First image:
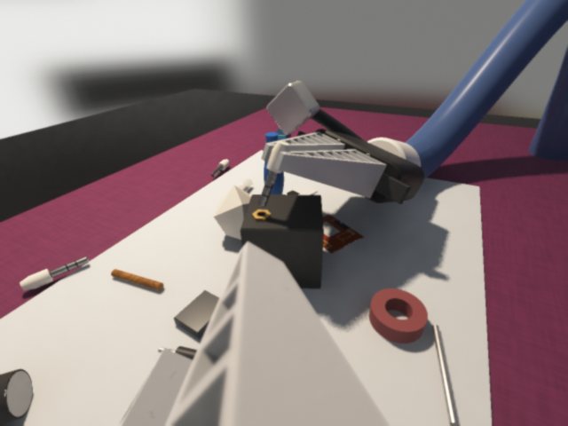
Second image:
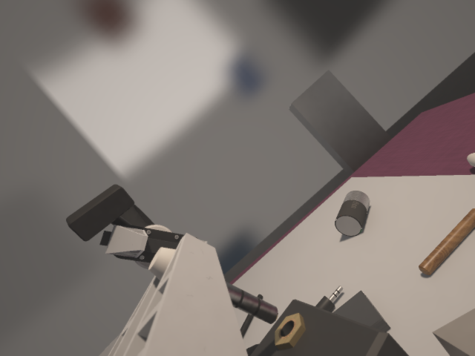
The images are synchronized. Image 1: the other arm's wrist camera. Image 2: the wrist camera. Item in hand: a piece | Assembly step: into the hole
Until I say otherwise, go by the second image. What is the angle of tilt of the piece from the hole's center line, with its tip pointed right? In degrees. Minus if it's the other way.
+18.7

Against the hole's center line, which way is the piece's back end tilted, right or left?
left

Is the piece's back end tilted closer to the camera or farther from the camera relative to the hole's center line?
closer

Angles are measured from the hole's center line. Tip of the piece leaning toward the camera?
No

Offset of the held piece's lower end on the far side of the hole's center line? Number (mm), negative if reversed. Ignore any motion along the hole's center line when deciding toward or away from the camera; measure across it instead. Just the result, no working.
-0.6
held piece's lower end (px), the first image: [261, 205]
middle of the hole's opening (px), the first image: [261, 213]
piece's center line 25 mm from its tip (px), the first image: [272, 175]
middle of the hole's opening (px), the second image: [287, 328]
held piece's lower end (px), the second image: [274, 315]
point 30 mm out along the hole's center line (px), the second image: [234, 269]
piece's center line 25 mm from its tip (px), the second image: [219, 289]
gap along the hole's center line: 7.2 mm
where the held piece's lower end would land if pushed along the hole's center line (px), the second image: [287, 330]
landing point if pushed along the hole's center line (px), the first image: [262, 213]
